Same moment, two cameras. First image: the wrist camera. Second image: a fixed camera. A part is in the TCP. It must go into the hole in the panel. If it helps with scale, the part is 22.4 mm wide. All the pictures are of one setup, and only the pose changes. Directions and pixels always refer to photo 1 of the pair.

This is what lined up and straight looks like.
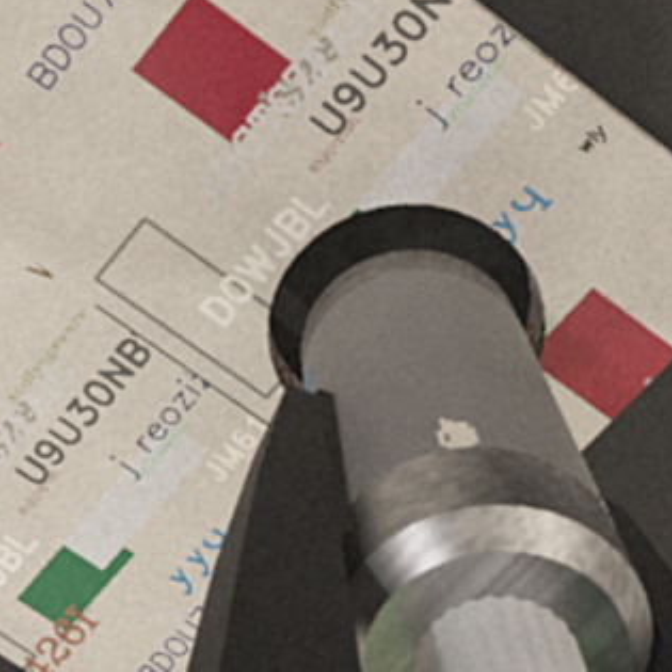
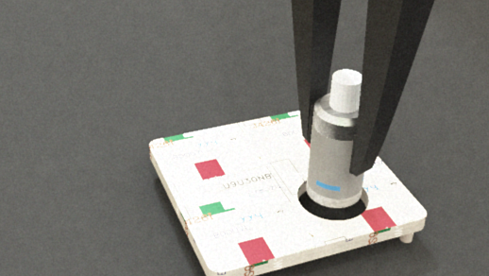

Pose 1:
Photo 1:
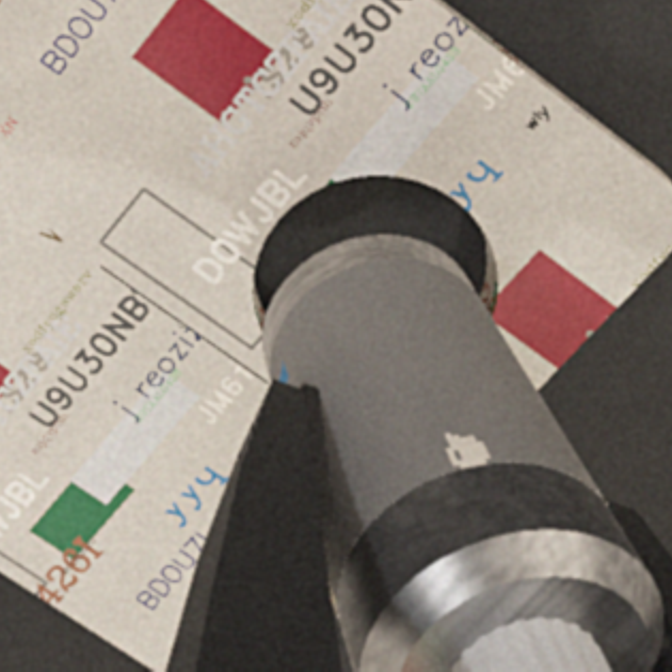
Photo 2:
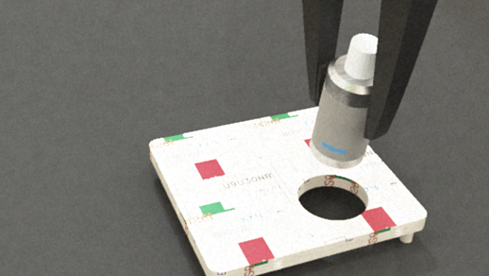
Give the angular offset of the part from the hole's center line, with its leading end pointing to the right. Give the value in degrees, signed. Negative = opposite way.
-7.3
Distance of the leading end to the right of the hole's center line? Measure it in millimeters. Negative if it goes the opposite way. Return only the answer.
-1.8
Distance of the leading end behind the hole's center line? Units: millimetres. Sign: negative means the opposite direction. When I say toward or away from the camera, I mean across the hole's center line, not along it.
-6.4
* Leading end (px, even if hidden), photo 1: (365, 319)
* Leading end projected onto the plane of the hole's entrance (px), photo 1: (349, 244)
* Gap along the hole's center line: 17.8 mm

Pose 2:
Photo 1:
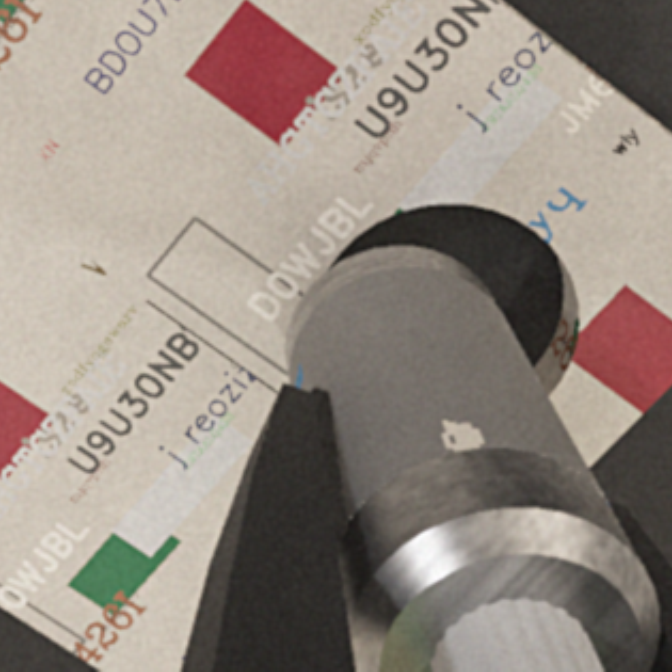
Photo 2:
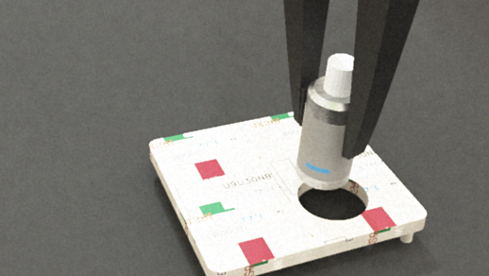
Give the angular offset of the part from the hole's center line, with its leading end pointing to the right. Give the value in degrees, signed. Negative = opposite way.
-3.6
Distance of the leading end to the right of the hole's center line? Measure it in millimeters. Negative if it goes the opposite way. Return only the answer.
-5.9
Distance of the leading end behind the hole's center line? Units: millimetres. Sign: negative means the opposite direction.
-4.5
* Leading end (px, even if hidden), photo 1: (389, 335)
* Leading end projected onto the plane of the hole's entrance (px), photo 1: (382, 304)
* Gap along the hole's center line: 6.6 mm

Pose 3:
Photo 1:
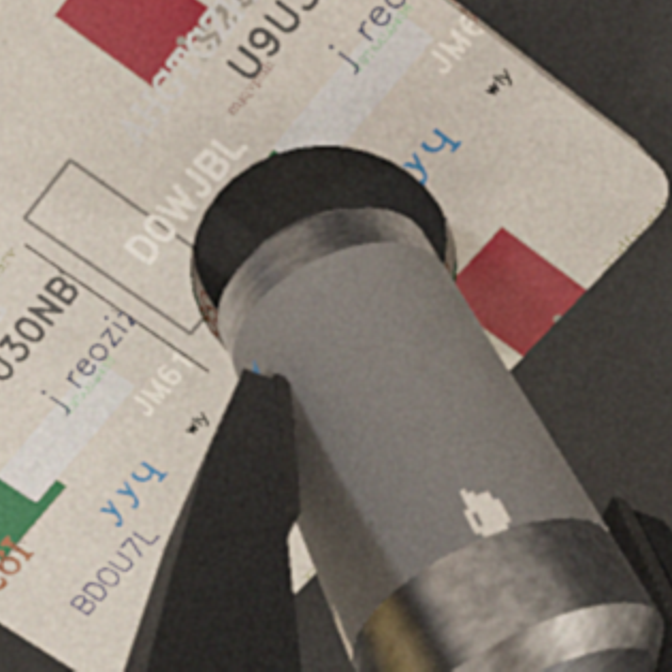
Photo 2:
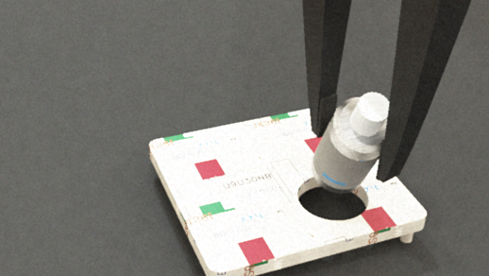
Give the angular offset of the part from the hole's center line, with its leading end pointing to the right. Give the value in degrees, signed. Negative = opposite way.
-15.7
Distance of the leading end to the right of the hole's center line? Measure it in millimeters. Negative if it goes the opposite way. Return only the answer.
-0.7
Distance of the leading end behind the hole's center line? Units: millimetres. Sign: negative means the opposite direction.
-4.8
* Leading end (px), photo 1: (317, 276)
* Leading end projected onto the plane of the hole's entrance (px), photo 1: (311, 230)
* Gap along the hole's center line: 10.5 mm
